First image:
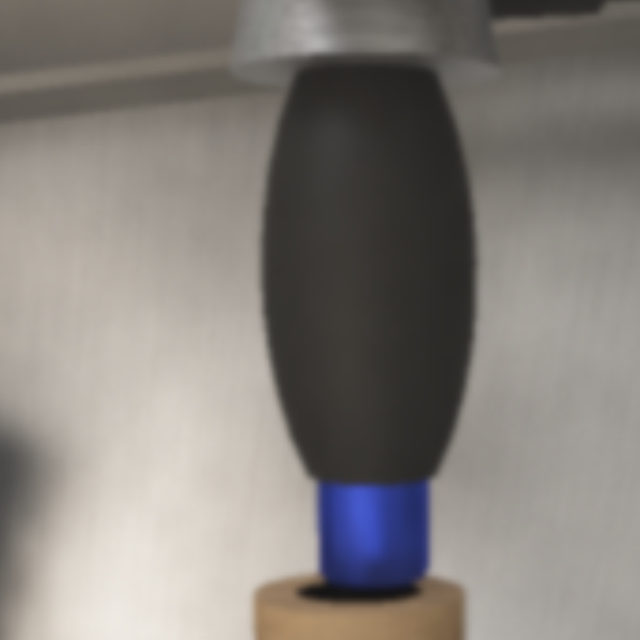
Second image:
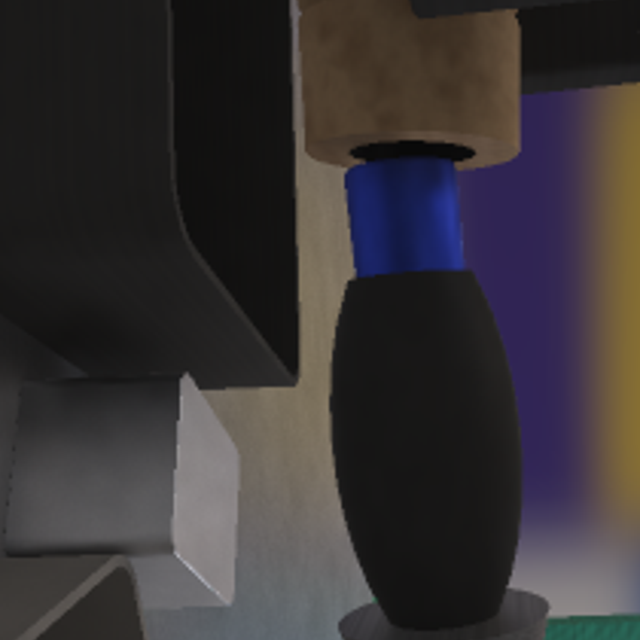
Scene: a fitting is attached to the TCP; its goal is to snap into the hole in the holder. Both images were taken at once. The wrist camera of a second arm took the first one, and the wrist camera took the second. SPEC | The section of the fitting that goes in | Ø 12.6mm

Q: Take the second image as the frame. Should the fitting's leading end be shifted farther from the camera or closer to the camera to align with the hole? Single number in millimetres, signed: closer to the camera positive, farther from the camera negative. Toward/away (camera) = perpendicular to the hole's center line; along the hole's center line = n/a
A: -1.5

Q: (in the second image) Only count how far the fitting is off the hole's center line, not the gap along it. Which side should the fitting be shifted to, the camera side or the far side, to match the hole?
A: The far side, 1.5 mm.

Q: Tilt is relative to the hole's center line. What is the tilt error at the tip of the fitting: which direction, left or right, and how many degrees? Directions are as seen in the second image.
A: Left, 4°

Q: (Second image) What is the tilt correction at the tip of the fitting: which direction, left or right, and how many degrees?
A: Right, 4°
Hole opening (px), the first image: (359, 590)
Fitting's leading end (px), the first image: (374, 573)
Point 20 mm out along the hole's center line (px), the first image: (357, 410)
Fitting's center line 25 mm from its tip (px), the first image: (370, 347)
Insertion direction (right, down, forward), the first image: [0.00, 0.97, 0.23]
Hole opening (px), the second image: (413, 153)
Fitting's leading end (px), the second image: (399, 167)
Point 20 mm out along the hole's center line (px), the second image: (418, 339)
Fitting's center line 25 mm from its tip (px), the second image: (422, 398)
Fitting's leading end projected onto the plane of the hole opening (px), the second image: (399, 151)
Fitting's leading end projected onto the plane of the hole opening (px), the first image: (374, 588)

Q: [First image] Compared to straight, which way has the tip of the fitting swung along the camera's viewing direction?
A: Away from the camera

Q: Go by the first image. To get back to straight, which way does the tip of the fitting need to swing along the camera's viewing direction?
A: Toward the camera

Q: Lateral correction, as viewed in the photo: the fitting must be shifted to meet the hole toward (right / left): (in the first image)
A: Left

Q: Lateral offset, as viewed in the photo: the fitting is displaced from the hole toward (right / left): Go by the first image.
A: Right
